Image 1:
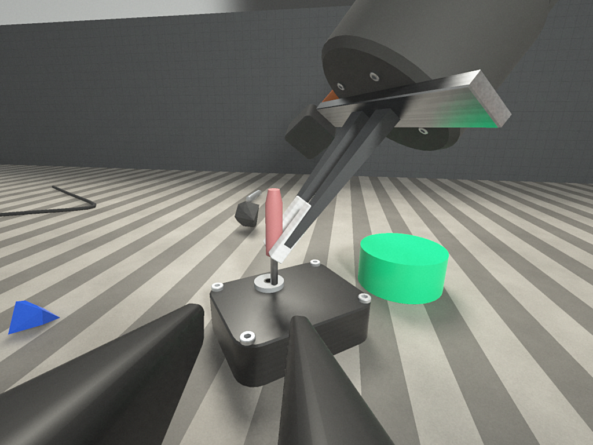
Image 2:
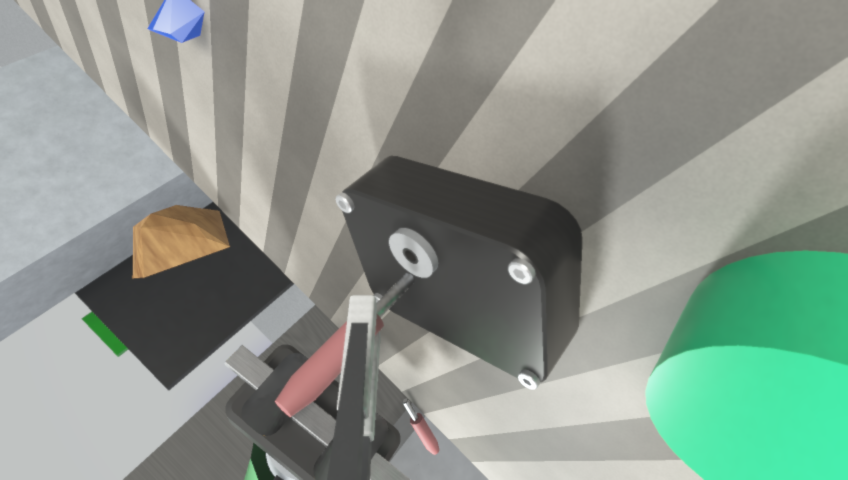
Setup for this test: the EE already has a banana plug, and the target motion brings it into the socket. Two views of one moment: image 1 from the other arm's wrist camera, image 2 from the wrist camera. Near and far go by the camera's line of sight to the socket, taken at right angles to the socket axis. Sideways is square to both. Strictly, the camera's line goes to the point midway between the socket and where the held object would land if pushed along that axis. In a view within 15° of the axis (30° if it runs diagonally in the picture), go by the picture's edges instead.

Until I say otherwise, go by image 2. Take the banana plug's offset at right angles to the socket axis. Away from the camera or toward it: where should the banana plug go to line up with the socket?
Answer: Toward it

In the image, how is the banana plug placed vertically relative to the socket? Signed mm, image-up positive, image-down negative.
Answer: -4.6 mm
